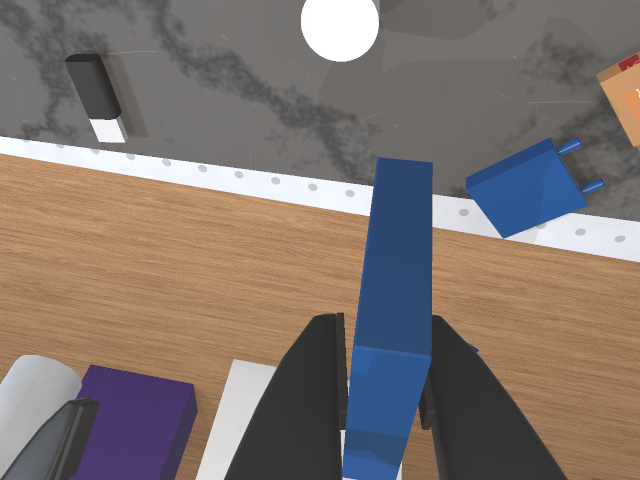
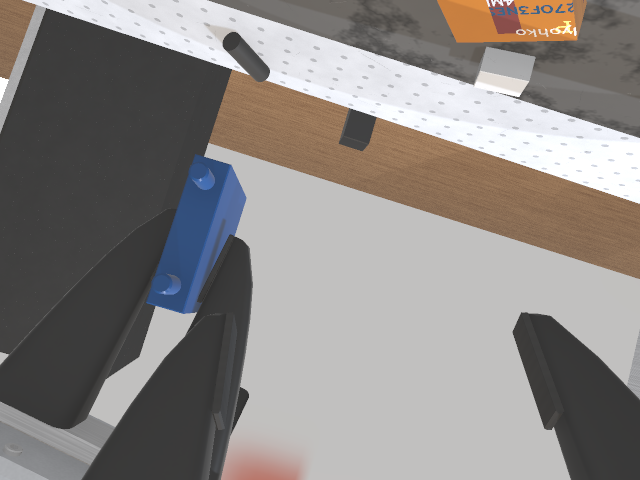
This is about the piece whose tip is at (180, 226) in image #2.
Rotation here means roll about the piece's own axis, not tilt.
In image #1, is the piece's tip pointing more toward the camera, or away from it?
Away

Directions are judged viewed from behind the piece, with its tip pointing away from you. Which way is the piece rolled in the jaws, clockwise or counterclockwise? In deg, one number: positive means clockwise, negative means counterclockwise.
9.2

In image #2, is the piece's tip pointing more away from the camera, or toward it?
Toward

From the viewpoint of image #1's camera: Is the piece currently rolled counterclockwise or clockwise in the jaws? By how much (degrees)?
9.2° clockwise

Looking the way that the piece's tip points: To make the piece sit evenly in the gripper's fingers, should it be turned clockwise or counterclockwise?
Counterclockwise

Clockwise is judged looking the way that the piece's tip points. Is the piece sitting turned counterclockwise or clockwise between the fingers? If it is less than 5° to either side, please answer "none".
Clockwise
